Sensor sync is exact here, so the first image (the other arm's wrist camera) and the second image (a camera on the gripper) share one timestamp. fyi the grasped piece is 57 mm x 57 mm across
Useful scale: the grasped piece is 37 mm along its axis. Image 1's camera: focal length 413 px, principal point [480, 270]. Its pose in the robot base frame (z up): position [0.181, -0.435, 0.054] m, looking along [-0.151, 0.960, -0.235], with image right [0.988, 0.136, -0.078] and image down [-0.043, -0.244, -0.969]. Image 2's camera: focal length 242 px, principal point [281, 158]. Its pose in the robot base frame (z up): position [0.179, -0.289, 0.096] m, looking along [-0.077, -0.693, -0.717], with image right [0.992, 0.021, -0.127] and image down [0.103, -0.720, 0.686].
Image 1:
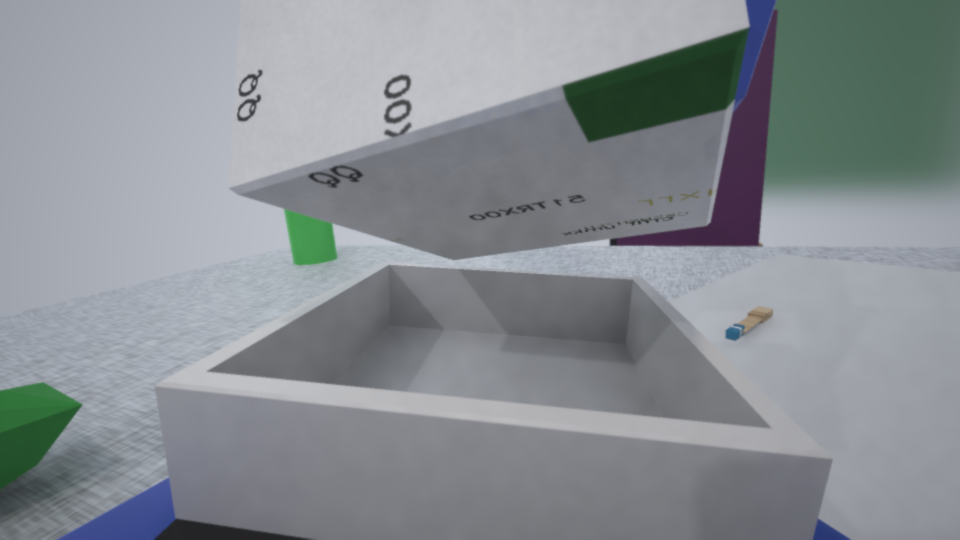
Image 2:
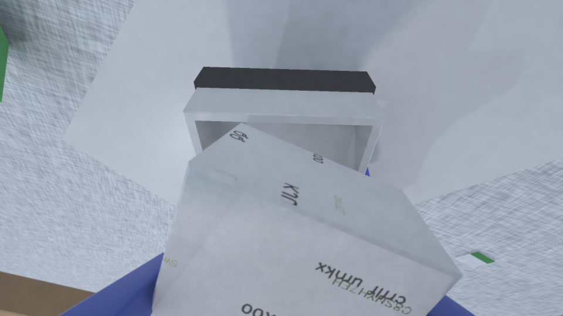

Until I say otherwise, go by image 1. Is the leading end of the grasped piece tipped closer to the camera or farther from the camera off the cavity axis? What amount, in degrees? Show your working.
If it were straight, the grasped piece would be seen about 85° from end-on
It's seen about 107° from end-on
Its rear end leans 107 - 85 = 22° farther from the camera, so its leading end points closer to the camera
Answer: 22° closer

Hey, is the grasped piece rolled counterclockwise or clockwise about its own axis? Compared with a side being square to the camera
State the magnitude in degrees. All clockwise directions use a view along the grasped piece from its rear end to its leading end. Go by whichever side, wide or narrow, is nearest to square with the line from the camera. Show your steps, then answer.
Across its leading end, its midline runs from [379, 237] to [714, 177]
Square to the camera, that would run from [349, 224] to [697, 201]
So it's rolled about 21° clockwise
Answer: 21° clockwise

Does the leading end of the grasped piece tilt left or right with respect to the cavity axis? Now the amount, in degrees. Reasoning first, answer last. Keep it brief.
Leading end at [516, 213]
30 mm back along its center line: [507, 45]
If it were straight, that would be at [527, 2]
The difference has a component of 17.7 px left
At about 6.36 px/mm, that's 17.7 / 6.36 = 2.8 mm
Its rear end leans asin(2.8 / 30) = 5° that way, so its leading end points right
Answer: 5° right

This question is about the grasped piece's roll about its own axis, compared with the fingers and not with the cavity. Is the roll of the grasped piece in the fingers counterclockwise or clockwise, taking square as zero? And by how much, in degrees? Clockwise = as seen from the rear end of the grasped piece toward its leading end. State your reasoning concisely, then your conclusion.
Across its leading end, its midline runs from [379, 237] to [714, 177]
Square in the fingers, that would run from [349, 225] to [698, 200]
So it's rolled about 20° clockwise
Answer: 20° clockwise

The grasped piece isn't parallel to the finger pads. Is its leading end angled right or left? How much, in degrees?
7° right

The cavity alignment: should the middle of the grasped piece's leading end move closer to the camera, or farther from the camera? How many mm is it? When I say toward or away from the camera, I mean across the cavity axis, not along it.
2.5 mm farther

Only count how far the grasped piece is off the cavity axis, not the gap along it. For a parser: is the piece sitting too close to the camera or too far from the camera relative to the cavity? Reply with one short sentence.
It is too close to the camera.

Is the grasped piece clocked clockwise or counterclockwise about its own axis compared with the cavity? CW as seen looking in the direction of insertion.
Clockwise

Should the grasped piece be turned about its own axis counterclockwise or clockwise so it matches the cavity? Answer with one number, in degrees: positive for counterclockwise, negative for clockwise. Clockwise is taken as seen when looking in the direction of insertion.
19
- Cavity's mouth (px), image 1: [493, 309]
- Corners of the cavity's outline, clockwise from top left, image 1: [205, 371], [388, 264], [633, 279], [772, 428]
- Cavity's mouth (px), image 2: [281, 182]
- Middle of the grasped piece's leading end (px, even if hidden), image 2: [289, 221]
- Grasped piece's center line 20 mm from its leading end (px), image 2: [282, 261]
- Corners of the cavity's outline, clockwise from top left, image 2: [194, 120], [373, 125], [340, 224], [220, 221]
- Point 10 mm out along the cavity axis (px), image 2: [281, 202]
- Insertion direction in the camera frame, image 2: [0.02, -0.67, 0.74]
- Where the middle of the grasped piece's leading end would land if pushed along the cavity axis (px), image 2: [289, 186]
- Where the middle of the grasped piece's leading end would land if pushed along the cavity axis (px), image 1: [511, 315]
